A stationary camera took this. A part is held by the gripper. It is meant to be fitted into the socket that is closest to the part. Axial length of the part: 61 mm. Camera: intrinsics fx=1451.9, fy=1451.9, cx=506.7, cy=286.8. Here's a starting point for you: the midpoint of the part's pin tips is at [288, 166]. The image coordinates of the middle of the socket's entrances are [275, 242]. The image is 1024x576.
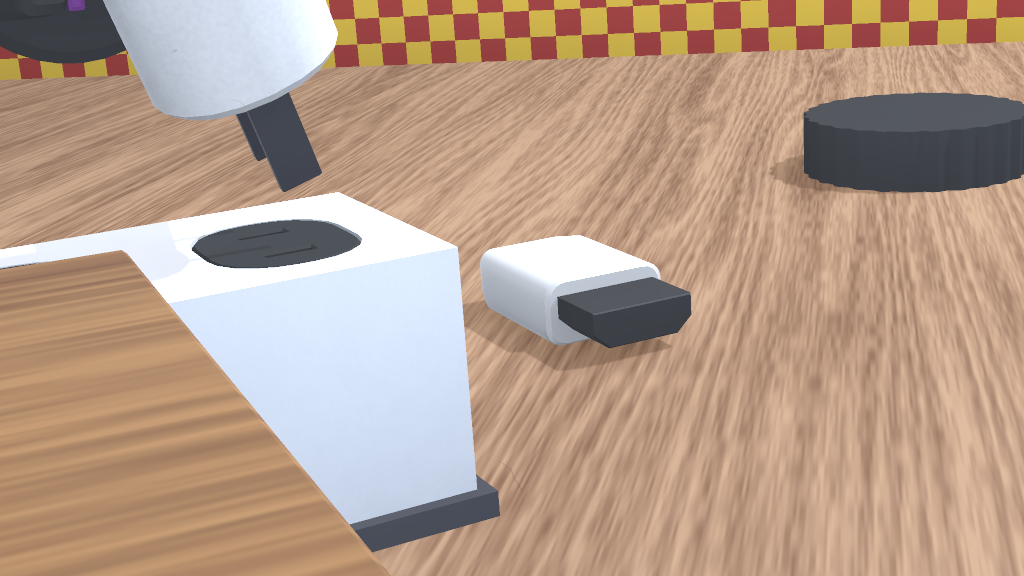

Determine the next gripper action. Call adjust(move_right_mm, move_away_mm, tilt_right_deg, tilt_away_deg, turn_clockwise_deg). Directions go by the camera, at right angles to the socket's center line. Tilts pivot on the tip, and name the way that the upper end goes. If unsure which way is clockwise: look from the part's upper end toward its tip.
adjust(-3.2, -3.6, 15, 16, -4)
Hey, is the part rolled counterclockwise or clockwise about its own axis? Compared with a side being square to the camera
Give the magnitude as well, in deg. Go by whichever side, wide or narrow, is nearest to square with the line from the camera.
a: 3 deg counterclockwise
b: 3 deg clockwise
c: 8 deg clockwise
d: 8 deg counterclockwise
d
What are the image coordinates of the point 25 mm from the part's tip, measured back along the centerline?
[223, 16]
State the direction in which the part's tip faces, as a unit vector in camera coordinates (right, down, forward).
[0.27, 0.78, 0.56]
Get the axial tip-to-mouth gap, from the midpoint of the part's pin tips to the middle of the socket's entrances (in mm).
10.3 mm
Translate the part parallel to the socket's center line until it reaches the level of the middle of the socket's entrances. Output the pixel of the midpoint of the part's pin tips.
[296, 234]
